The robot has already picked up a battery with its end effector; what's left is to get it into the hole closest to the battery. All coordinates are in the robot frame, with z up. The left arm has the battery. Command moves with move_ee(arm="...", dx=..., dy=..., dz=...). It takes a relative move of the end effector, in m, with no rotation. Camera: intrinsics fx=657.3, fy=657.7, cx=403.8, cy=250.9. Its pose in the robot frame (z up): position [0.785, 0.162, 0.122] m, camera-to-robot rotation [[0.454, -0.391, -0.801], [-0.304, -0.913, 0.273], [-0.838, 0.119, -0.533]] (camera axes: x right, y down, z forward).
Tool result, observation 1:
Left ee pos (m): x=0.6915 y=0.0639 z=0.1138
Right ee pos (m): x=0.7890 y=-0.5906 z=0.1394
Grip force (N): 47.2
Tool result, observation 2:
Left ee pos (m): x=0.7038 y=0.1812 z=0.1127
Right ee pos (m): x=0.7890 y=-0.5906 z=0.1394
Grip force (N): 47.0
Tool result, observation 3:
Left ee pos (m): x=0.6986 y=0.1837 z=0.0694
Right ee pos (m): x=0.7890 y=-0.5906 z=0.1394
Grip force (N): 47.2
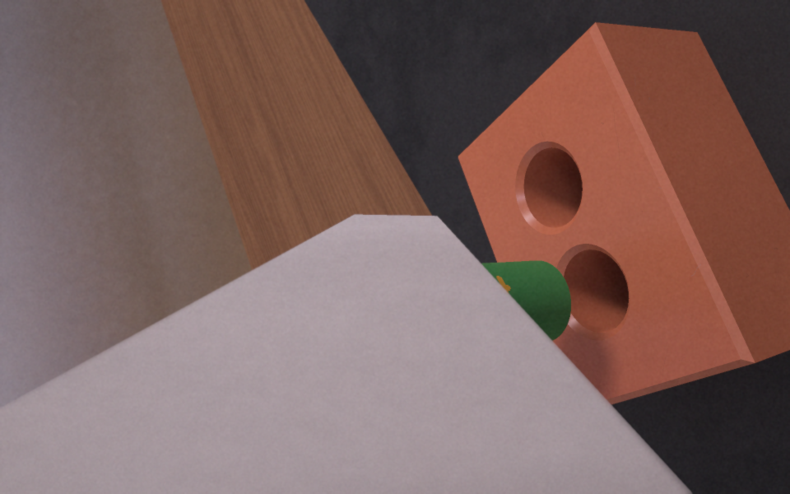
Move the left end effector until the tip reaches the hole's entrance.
move_ee(arm="left", dx=0.0004, dy=-0.0004, dz=-0.0118)
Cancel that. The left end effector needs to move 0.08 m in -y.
move_ee(arm="left", dx=0.0000, dy=-0.0800, dz=0.0000)
